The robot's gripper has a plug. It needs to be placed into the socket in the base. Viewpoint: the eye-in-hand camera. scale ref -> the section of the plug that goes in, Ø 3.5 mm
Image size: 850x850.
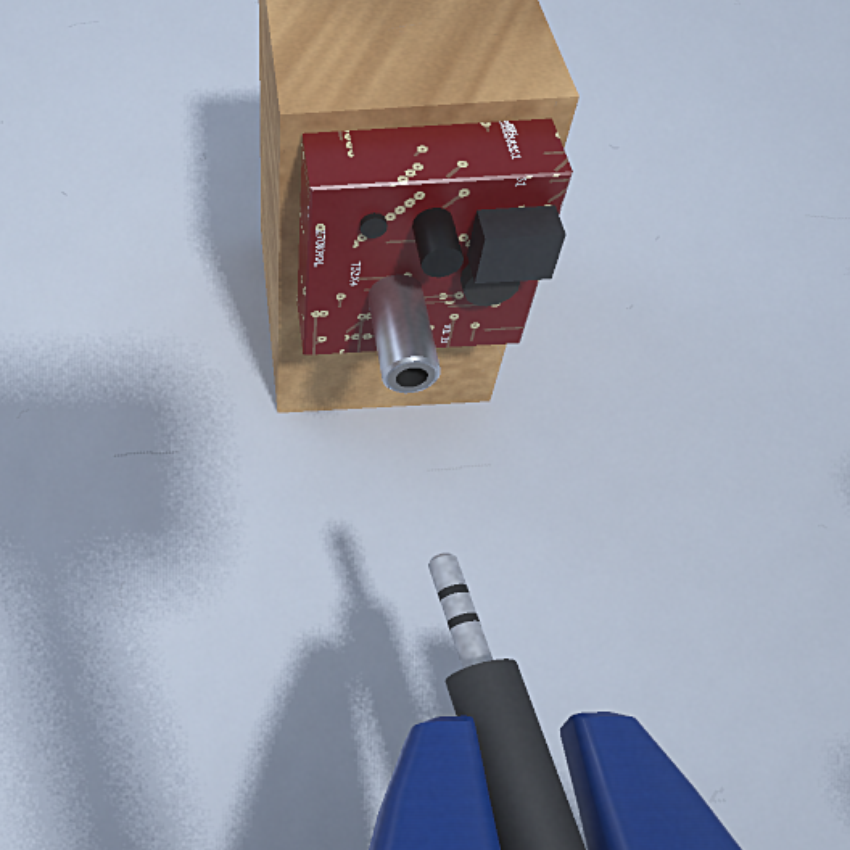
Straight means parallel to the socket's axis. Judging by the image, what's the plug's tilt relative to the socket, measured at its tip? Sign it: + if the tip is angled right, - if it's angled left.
-8°
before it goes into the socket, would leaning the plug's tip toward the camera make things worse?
yes
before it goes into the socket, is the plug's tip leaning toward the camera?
yes
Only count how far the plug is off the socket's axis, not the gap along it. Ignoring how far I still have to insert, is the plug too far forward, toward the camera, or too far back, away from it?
It's too far back.
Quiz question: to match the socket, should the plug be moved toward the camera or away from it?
Toward it
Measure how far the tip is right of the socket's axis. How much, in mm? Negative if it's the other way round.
-1
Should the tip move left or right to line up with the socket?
Right
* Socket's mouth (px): (411, 377)
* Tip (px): (440, 557)
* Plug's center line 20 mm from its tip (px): (499, 726)
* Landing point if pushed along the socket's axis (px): (408, 394)
